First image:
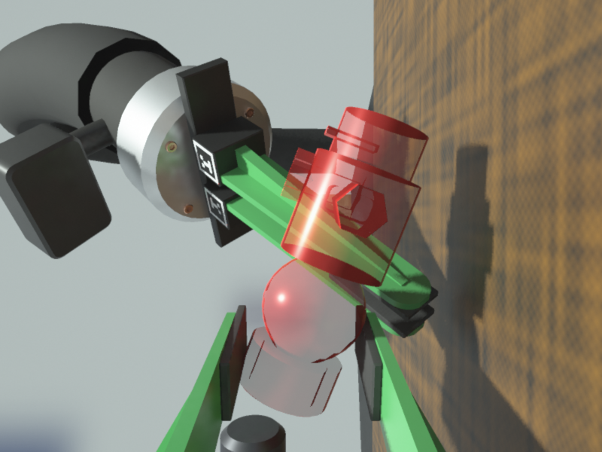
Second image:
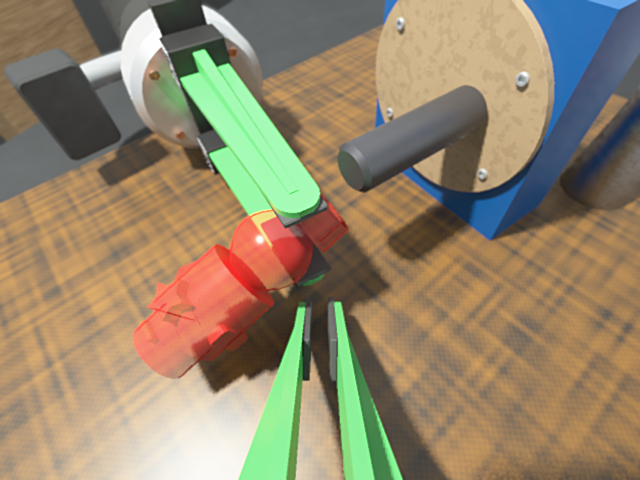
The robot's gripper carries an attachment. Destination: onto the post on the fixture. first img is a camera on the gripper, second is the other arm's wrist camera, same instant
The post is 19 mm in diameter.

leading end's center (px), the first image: (281, 388)
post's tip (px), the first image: (253, 428)
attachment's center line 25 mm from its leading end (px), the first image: (313, 309)
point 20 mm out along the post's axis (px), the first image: (252, 362)
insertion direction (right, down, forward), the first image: [0.00, 0.99, 0.13]
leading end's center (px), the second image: (323, 202)
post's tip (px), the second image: (350, 171)
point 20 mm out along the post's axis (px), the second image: (303, 195)
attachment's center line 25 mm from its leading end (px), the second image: (273, 248)
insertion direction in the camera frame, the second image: [0.82, -0.48, 0.31]
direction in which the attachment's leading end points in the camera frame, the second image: [0.74, -0.68, 0.01]
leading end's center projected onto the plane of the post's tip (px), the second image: (349, 188)
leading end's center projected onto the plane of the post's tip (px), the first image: (281, 427)
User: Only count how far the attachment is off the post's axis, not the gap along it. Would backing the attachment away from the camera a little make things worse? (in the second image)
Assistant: Yes
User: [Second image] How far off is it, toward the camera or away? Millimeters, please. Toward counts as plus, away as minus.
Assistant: -6.4 mm
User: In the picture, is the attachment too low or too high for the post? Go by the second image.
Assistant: It's too low in the picture.
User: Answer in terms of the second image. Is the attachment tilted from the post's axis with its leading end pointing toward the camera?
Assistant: yes
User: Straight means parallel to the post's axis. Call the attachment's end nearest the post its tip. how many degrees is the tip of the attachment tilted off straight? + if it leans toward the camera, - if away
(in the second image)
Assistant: +16°
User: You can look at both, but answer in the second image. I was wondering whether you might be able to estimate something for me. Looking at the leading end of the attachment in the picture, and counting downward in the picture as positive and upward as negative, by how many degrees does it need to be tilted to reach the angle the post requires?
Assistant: +14°
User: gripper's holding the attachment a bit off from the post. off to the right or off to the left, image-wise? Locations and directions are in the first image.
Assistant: to the right
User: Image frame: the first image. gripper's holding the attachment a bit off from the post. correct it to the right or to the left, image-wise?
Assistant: to the left
